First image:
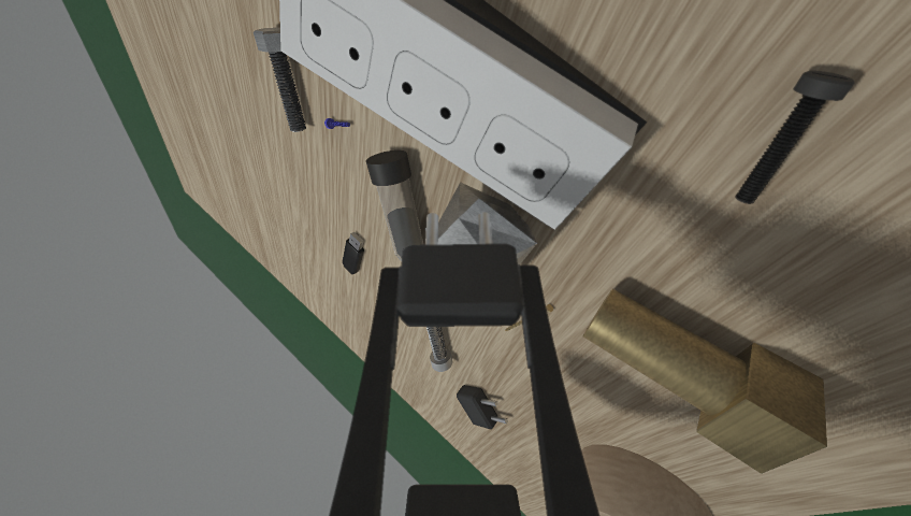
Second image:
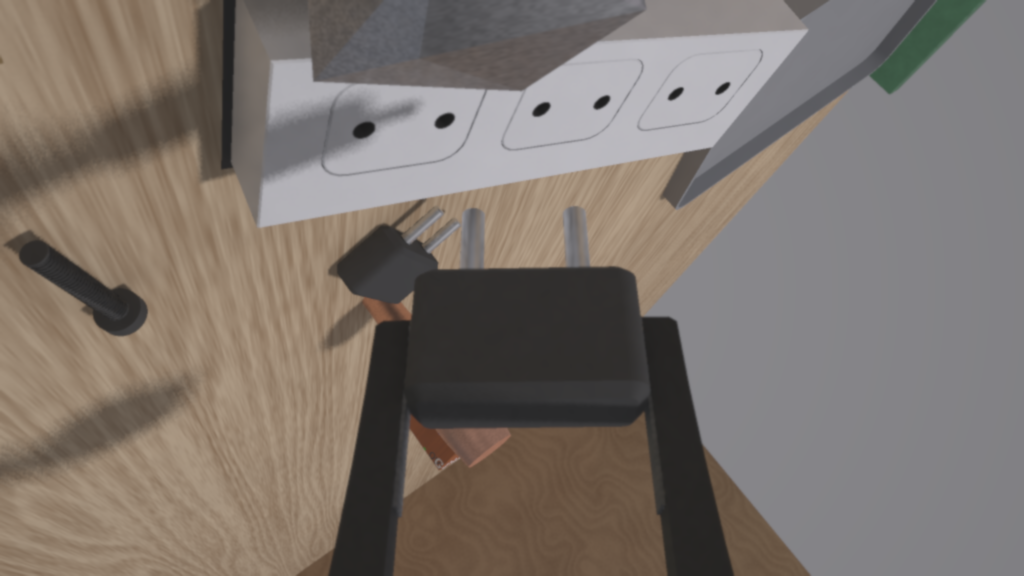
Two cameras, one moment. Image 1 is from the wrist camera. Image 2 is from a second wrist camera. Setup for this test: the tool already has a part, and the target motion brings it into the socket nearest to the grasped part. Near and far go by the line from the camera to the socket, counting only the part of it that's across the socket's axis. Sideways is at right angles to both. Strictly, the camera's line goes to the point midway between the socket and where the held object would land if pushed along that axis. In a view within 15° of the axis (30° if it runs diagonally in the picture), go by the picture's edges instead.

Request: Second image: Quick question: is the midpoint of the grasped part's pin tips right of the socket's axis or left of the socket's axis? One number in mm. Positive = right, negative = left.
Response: 12.3

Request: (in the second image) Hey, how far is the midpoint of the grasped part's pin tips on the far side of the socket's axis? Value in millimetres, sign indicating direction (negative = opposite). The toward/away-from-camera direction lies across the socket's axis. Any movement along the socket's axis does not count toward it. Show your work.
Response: The second image: tip at (523, 212), socket at (405, 125)
The first image: tip at (458, 215), socket at (519, 160)
Let g be the gap along the axis, d the offset away from the second image's camera, and s the offset to the right in the second image
s ≈ 12.3 mm
In the second image it looks 24.1 mm out along the axis: 0.8 g + 0.6 d - 0.03 s = 24.1
In the first image it looks 27.9 mm out along the axis: 0.54 g - 0.68 d + 0.49 s = 27.9
Solving: g = 34.3 mm, d = -4.9 mm
=> -4.9

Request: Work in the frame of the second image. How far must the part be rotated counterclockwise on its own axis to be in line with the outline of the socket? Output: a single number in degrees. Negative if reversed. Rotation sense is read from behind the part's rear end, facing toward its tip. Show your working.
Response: Across its tip, its midline runs from (462, 213) to (585, 211)
Matched to the socket, that would run from (464, 199) to (579, 225)
So it's rolled about 21° counterclockwise
=> -21

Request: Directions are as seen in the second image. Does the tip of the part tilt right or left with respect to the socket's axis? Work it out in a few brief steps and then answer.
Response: Tip at (523, 212)
30 mm back along its center line: (526, 350)
If it were straight, that would be at (601, 347)
The difference has a component of 67.7 px left
At about 5.91 px/mm, that's 67.7 / 5.91 = 11.5 mm
Its rear end leans asin(11.5 / 30) = 23° that way, so its tip points right
=> Right

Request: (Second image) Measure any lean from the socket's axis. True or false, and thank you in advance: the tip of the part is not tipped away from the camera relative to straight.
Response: False

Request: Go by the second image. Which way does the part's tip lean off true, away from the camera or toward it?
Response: Away
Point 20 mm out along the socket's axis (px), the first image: (501, 186)
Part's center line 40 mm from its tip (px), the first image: (460, 315)
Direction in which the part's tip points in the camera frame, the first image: [0.00, -0.82, 0.57]
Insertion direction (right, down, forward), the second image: [-0.44, -0.82, 0.36]
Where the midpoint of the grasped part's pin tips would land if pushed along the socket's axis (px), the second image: (449, 83)
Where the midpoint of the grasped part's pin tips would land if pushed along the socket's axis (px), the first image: (492, 170)
